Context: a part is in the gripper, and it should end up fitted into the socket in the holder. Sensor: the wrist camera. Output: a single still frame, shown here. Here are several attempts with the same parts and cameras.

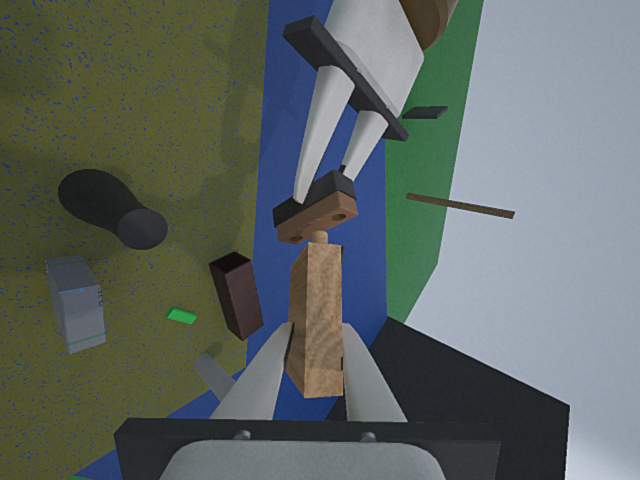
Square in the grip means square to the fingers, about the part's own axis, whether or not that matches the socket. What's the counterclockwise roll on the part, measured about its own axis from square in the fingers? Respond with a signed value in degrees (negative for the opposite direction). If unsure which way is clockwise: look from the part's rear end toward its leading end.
-16

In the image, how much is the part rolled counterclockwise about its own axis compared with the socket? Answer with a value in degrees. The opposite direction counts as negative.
34

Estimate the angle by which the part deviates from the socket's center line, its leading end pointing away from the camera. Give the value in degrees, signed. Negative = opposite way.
-1

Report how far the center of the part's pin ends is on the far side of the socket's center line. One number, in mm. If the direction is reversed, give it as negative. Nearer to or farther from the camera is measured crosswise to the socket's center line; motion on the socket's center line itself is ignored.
2
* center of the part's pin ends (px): (312, 242)

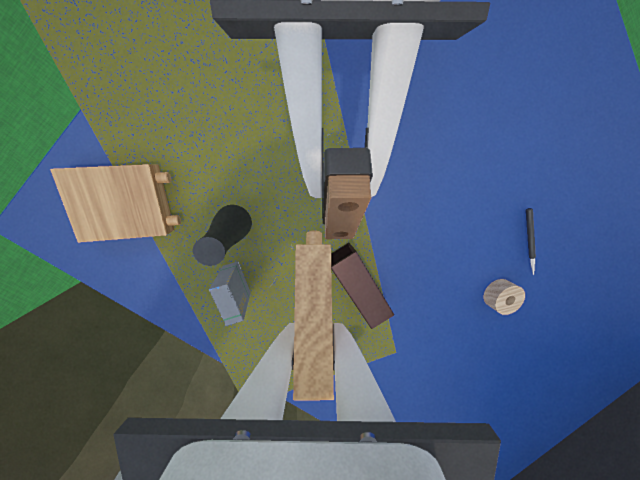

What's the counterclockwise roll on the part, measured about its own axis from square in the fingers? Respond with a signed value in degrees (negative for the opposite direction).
0

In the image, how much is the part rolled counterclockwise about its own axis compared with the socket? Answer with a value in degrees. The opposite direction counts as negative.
2

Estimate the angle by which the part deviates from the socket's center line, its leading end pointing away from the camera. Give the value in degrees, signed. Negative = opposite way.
-3

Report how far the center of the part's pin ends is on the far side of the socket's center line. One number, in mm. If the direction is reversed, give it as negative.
25
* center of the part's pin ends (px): (315, 241)

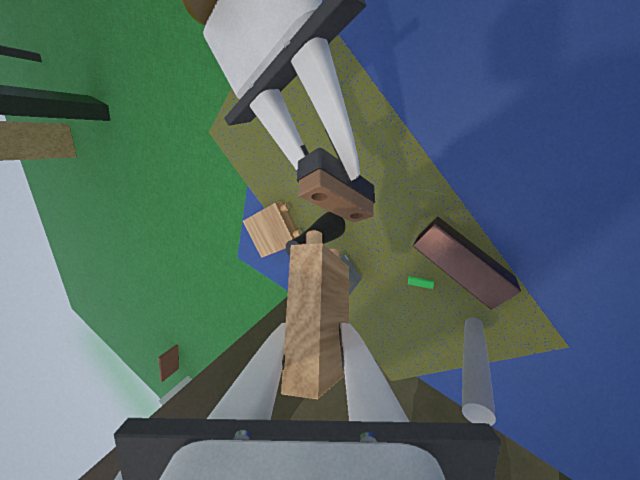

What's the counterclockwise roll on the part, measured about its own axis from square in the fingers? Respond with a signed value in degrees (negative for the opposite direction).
18

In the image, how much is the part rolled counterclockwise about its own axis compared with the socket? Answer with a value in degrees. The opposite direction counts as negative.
-25

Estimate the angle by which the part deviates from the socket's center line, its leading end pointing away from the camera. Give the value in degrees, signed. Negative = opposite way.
-1

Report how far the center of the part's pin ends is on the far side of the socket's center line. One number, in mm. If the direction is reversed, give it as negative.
4
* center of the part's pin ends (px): (324, 242)

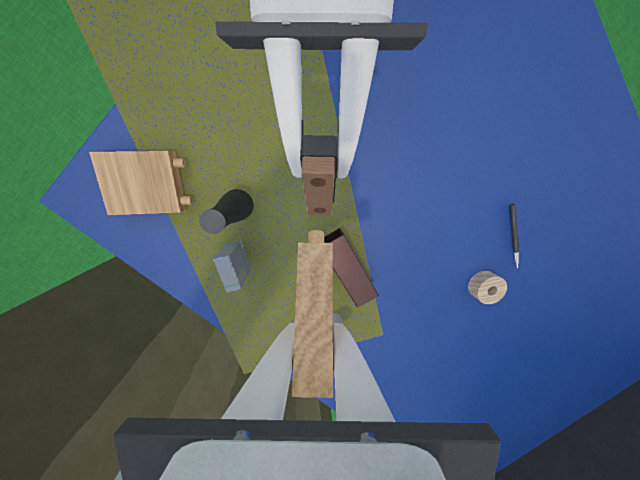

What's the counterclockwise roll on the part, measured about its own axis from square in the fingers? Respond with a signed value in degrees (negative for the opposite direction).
0

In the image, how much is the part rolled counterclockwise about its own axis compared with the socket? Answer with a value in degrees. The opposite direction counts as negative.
0

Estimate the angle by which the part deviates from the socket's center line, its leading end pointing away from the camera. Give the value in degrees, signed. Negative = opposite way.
0

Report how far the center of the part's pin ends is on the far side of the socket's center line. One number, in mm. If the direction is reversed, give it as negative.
6
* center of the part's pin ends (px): (317, 242)

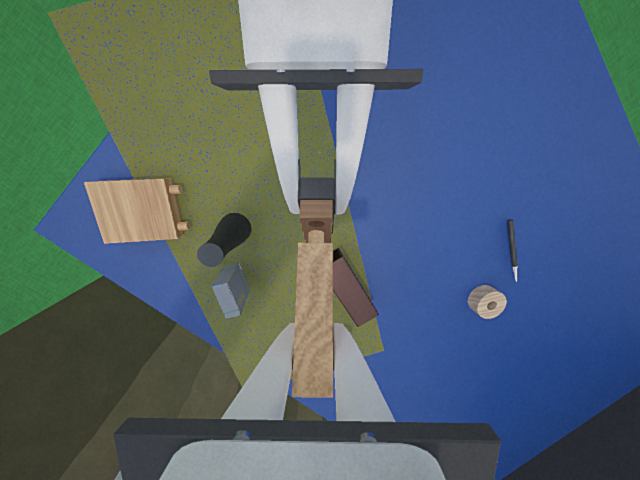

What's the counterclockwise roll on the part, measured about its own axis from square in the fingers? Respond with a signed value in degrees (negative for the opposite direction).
0

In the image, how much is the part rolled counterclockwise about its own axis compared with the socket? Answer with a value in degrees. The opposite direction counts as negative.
0

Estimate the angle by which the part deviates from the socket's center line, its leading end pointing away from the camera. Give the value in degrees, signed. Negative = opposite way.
0

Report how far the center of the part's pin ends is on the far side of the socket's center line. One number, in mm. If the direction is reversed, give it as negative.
0
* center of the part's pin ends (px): (317, 242)

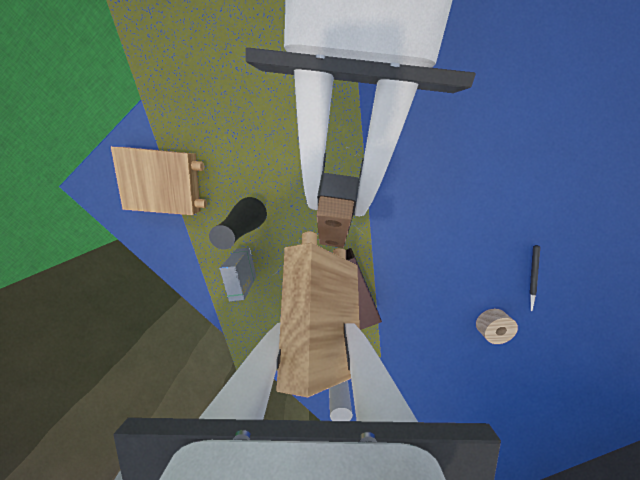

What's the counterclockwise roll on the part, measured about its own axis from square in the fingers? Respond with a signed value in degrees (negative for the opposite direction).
30

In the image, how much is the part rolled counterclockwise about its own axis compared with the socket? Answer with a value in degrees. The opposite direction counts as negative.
30

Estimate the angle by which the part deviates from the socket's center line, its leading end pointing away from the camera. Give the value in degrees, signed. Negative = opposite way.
2

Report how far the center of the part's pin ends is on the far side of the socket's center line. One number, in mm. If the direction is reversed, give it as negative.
6
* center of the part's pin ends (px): (325, 242)

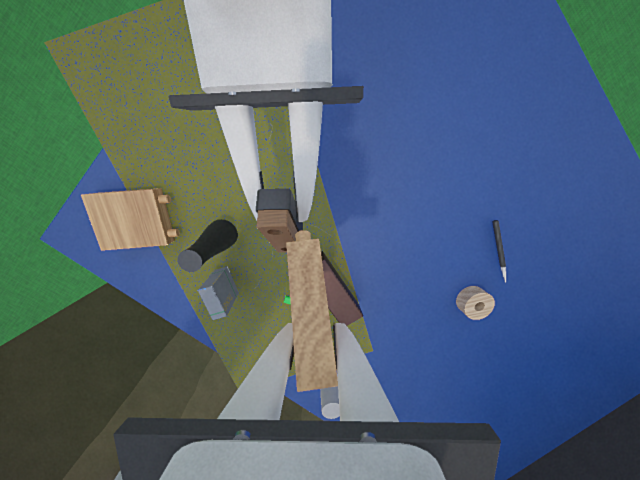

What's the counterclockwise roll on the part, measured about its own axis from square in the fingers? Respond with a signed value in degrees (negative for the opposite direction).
0

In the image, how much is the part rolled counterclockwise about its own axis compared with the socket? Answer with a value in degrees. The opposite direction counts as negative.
-3

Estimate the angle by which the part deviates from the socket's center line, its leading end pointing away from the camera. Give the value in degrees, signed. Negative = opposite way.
7

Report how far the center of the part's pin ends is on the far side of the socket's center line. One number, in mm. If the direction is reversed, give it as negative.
-7
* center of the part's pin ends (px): (305, 245)

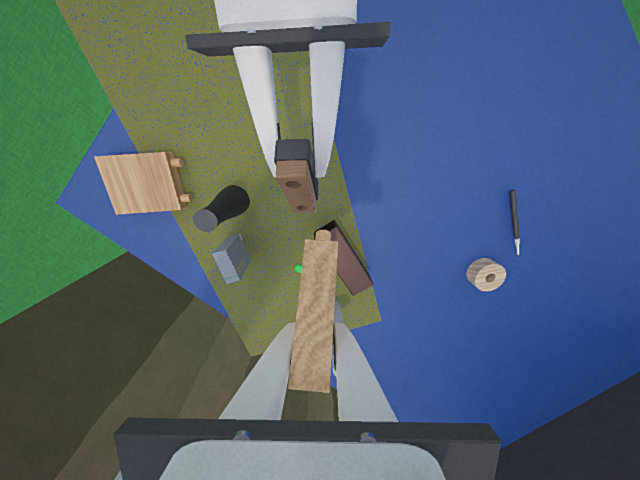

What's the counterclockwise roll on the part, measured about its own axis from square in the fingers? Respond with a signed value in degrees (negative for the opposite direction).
1

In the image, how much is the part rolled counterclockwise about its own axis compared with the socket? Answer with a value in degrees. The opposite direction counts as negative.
-2

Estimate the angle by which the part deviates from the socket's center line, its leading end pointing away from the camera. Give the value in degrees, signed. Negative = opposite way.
9

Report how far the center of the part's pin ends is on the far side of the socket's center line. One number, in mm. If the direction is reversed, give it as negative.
1
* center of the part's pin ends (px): (324, 244)
